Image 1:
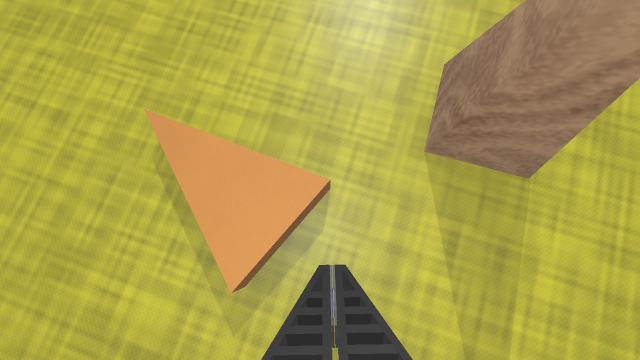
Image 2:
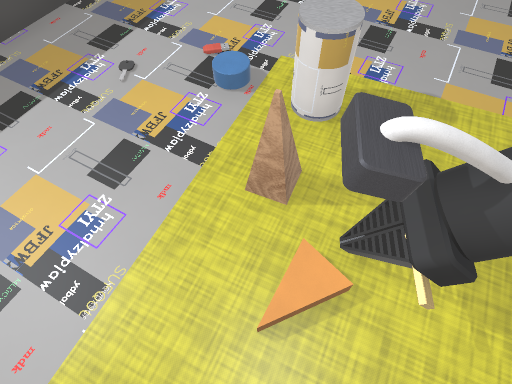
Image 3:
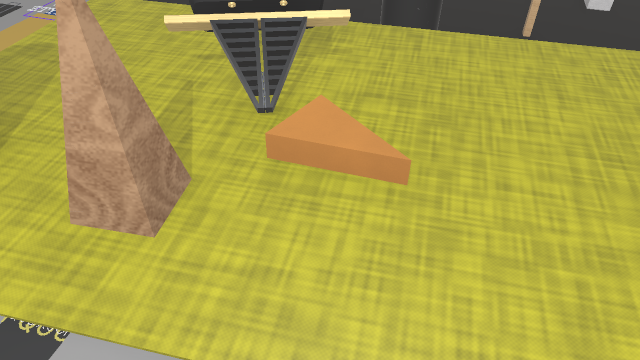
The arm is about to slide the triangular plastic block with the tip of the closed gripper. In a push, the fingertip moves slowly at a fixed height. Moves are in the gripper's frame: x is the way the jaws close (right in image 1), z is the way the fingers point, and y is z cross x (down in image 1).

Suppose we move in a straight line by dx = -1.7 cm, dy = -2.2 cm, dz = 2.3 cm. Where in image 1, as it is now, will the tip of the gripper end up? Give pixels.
(291, 200)

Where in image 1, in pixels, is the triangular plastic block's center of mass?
(239, 193)

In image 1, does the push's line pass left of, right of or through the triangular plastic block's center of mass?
Right of it

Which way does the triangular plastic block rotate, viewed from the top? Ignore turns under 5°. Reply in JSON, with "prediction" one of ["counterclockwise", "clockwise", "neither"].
{"prediction": "counterclockwise"}

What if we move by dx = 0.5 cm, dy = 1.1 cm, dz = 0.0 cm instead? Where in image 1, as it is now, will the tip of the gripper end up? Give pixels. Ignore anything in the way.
(344, 293)

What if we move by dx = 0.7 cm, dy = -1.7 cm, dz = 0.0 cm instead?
(350, 246)

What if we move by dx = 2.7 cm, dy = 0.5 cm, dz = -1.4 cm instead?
(404, 315)
